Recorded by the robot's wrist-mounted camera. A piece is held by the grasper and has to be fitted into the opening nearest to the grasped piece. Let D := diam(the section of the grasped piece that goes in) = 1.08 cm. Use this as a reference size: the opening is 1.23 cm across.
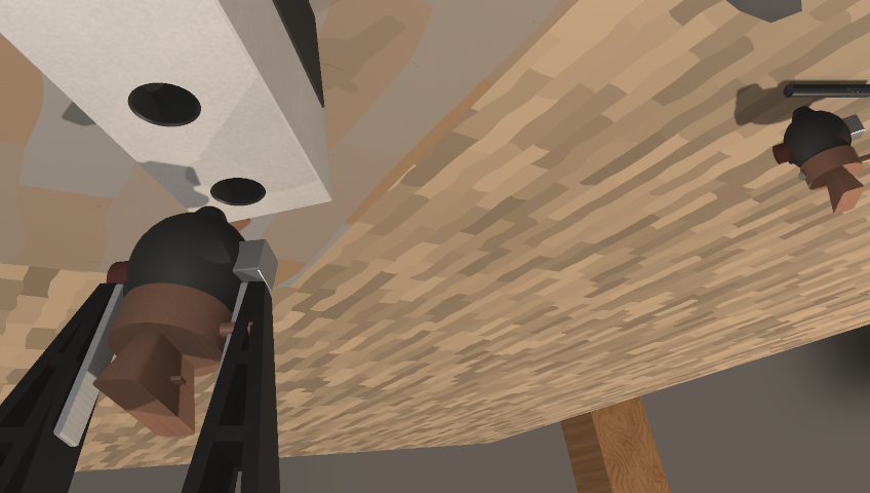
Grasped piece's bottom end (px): (212, 214)
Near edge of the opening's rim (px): (238, 178)
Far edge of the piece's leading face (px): (212, 223)
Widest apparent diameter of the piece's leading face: 27 px
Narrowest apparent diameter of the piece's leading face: 16 px
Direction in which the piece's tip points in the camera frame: [0.00, -0.77, 0.64]
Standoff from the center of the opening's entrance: 4 mm
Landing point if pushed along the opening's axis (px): (212, 201)

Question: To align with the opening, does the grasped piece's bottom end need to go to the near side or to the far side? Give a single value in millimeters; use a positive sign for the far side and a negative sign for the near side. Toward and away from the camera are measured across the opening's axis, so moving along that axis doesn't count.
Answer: -5

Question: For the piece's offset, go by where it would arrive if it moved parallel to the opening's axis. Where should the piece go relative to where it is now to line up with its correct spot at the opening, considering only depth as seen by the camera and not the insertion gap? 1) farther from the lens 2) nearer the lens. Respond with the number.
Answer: 2

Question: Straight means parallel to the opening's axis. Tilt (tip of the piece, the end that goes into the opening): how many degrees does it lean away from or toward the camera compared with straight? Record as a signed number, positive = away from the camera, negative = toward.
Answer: 11°

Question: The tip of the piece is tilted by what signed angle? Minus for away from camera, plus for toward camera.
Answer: -11°

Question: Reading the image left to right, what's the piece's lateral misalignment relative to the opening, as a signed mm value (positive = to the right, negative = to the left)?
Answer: -6 mm
